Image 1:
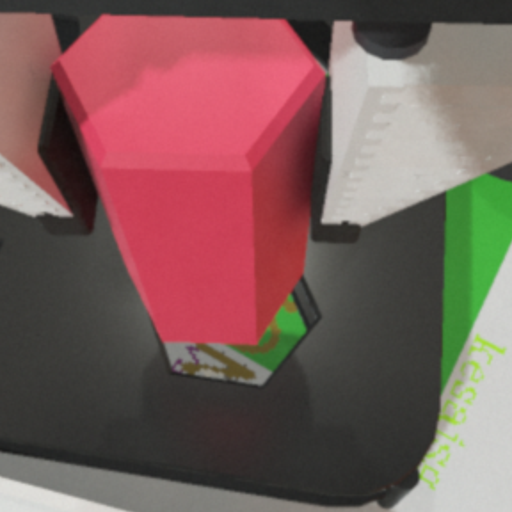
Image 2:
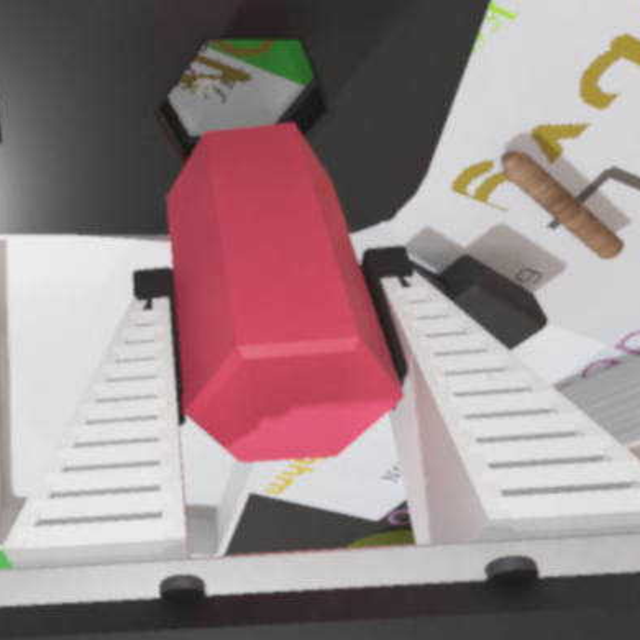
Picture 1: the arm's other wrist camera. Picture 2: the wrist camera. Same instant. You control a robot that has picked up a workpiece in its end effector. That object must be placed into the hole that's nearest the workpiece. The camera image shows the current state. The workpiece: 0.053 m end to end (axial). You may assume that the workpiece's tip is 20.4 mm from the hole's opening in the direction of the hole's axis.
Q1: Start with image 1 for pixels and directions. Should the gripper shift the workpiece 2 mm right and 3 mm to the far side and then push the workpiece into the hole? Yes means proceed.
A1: No. Roll the workpiece 7° clockwise, as seen from its back end. Then make that move, and guide it straight in.

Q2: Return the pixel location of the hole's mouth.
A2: (230, 303)

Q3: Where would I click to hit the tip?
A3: (215, 272)

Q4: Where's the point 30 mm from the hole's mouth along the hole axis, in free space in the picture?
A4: (223, 231)

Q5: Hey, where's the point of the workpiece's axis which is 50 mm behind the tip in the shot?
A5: (188, 82)

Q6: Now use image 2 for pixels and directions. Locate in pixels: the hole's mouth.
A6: (243, 113)

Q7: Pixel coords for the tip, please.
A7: (247, 185)

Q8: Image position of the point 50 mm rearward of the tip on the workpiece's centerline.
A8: (290, 393)

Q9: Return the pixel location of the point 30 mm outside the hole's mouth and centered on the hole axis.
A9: (263, 203)

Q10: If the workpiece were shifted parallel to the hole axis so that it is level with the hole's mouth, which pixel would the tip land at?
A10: (235, 127)

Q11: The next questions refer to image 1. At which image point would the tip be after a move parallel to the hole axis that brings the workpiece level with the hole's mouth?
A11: (221, 316)
